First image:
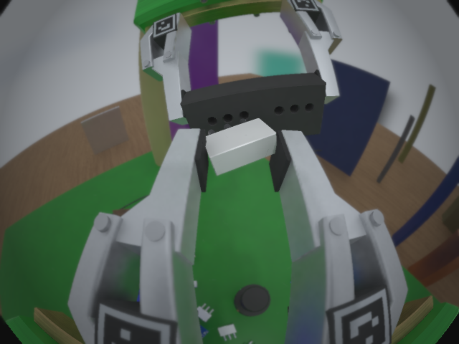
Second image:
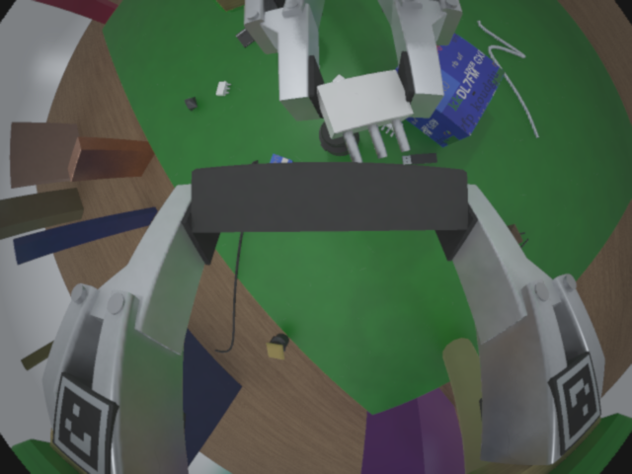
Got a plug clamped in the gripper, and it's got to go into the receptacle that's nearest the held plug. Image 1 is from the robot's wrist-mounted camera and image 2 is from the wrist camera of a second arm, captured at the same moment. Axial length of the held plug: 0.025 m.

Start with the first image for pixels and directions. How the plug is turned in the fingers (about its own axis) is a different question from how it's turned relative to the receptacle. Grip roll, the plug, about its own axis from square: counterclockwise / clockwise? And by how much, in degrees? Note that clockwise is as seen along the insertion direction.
14.2° counterclockwise
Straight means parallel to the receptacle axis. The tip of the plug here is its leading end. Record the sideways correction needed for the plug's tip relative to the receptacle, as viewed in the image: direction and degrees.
Right, 16.2°
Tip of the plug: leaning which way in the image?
Left
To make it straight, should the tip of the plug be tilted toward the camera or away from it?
The tip should be tilted 10.5° toward the camera.
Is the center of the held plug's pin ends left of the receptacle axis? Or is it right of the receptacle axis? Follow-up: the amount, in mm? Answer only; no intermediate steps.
0.5 mm left
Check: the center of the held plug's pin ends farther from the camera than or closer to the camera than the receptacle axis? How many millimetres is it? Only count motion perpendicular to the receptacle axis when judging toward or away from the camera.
1.8 mm farther
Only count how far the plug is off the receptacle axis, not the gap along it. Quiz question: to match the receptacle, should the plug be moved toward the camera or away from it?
Toward it
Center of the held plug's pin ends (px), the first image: (227, 126)
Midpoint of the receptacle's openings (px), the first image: (228, 118)
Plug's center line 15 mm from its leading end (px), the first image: (237, 141)
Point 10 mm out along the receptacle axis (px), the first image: (227, 130)
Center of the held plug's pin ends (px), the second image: (382, 157)
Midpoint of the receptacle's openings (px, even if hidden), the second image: (382, 171)
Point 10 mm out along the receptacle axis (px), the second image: (380, 138)
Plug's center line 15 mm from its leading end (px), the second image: (366, 111)
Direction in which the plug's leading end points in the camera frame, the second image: [0.32, 0.93, 0.18]
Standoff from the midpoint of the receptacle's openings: 4.6 mm
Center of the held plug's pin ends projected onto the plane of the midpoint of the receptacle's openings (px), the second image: (383, 172)
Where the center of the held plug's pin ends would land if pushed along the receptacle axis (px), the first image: (227, 121)
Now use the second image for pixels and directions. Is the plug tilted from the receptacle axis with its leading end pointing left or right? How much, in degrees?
15.3° right
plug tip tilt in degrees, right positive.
15.3
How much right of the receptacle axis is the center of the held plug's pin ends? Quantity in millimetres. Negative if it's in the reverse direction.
0.3
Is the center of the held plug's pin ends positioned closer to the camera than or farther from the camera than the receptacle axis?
Farther
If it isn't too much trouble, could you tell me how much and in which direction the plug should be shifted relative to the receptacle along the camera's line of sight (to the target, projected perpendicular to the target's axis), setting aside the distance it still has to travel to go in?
1.8 mm toward the camera
